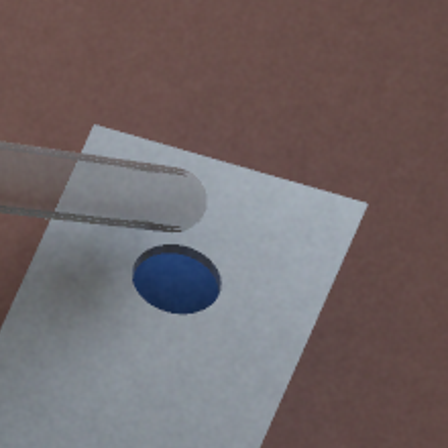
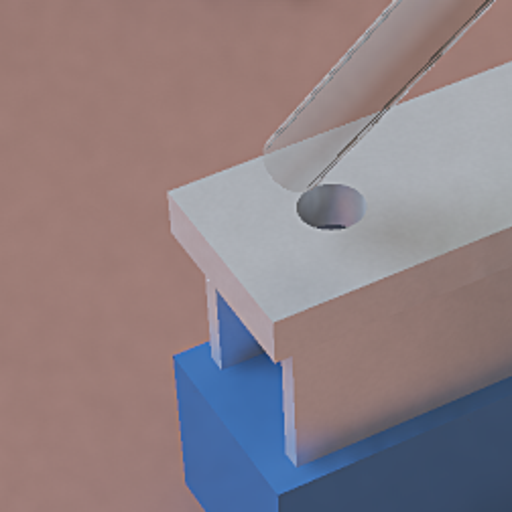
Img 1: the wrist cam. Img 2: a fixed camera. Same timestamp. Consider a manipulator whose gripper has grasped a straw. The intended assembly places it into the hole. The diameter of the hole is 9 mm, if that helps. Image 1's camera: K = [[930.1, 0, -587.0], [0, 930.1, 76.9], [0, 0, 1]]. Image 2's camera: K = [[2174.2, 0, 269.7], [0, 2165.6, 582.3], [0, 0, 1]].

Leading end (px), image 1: (169, 199)
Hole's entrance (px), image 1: (175, 278)
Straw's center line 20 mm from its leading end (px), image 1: (53, 184)
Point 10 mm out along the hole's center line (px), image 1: (177, 266)
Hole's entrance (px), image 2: (331, 206)
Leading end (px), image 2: (292, 163)
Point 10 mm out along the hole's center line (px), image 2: (330, 145)
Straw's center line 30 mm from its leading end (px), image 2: (418, 27)
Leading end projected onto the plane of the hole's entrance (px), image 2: (294, 239)
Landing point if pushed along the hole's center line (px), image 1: (168, 219)
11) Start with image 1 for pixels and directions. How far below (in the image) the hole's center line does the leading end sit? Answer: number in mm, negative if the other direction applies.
-8
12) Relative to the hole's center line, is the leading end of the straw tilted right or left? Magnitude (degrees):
Right, 33°
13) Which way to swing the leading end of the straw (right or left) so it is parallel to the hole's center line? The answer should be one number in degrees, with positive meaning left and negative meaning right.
33
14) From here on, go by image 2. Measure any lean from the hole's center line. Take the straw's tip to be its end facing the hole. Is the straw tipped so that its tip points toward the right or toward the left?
Its tip points toward the left.
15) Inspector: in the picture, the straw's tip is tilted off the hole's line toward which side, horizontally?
Left
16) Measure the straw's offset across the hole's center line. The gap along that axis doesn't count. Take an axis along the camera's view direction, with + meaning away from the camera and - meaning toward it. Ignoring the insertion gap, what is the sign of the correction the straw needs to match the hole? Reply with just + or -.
+
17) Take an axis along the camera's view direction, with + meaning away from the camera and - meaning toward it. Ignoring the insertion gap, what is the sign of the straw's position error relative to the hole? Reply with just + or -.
-
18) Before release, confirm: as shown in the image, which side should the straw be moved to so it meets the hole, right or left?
Right
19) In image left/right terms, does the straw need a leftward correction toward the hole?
No
